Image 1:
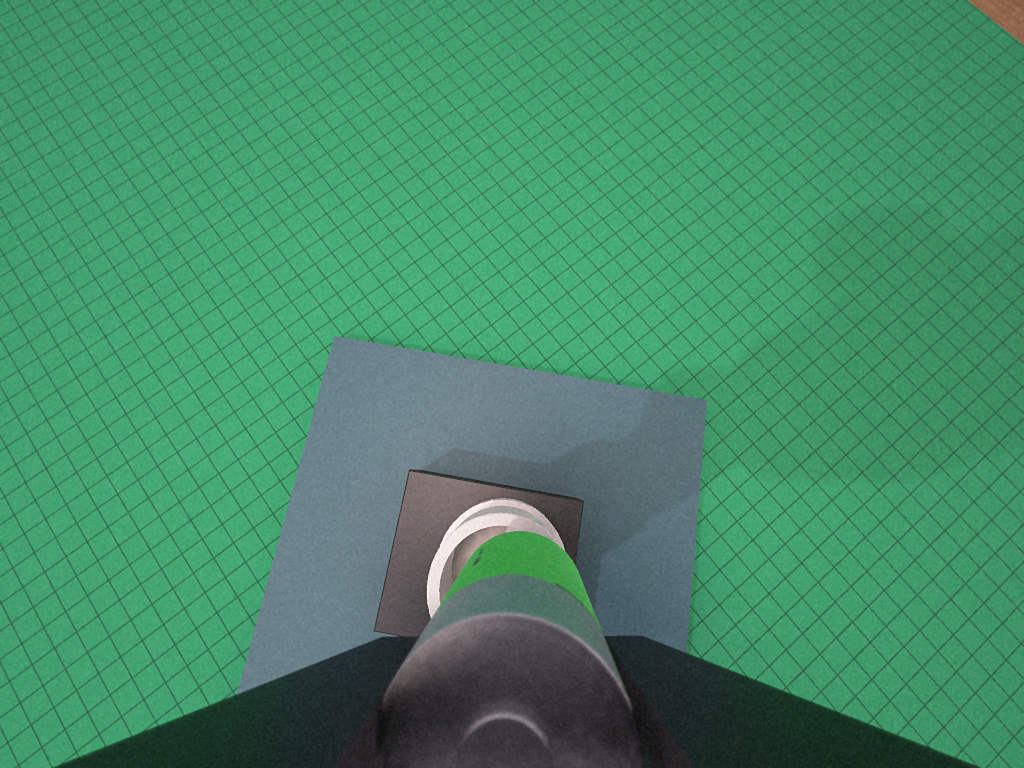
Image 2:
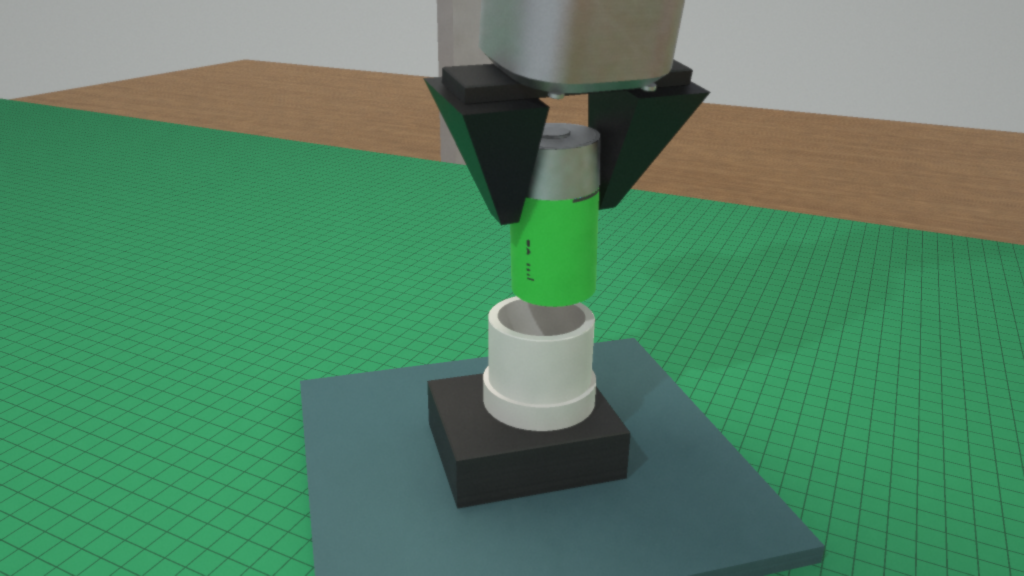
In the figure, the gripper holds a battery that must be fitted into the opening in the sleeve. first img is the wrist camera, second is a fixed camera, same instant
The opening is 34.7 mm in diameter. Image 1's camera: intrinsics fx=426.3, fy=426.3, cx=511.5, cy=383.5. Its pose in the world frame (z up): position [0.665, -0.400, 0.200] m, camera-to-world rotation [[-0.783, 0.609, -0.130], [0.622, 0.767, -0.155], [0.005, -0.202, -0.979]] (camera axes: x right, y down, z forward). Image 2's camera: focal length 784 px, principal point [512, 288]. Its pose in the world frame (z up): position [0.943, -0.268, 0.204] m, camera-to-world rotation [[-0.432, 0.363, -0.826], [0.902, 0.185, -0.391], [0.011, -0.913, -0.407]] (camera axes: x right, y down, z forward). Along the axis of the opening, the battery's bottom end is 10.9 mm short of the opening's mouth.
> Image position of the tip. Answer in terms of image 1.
[520, 596]
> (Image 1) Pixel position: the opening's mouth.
[500, 589]
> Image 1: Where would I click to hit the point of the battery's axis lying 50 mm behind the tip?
[510, 708]
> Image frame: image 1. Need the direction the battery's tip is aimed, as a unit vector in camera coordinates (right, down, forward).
[0.05, 0.17, 0.98]
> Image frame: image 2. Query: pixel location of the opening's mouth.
[541, 315]
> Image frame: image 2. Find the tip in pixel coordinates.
[553, 287]
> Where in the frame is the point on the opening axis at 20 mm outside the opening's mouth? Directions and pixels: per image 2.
[542, 268]
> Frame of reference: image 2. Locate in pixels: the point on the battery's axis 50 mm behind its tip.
[554, 164]
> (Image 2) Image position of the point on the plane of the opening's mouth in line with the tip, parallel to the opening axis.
[552, 312]
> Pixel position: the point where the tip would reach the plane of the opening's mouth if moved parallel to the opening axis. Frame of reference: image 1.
[519, 585]
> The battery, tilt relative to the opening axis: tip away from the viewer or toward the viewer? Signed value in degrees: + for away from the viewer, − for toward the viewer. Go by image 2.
3
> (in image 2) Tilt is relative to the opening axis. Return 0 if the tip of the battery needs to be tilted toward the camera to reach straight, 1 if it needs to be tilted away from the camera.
0
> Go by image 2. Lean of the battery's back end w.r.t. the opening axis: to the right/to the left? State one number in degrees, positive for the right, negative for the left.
-2
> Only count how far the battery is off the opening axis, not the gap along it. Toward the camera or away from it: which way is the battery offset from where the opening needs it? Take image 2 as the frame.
Away
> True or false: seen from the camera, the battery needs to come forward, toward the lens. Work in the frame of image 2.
True
